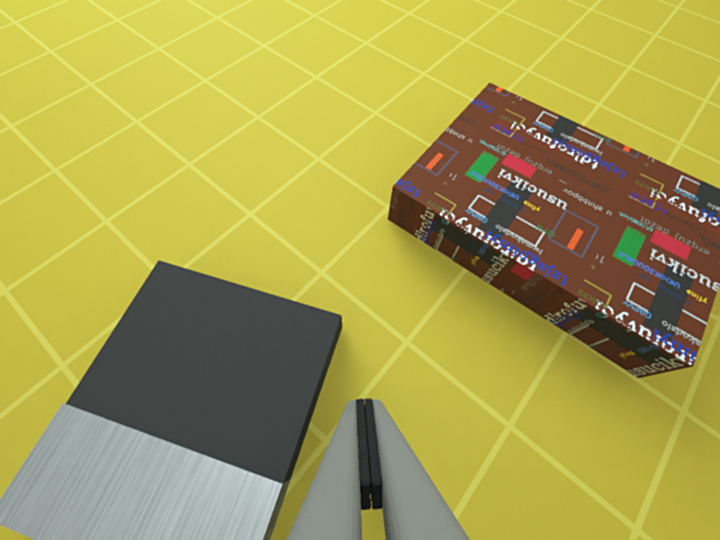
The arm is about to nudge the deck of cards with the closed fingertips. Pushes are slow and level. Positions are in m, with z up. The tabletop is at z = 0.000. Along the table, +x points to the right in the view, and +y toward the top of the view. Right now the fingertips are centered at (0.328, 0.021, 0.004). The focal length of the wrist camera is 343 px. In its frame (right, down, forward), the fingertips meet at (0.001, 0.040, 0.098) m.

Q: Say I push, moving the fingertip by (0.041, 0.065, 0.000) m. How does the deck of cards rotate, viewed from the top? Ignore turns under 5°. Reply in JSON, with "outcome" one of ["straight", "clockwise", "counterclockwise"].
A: {"outcome": "clockwise"}
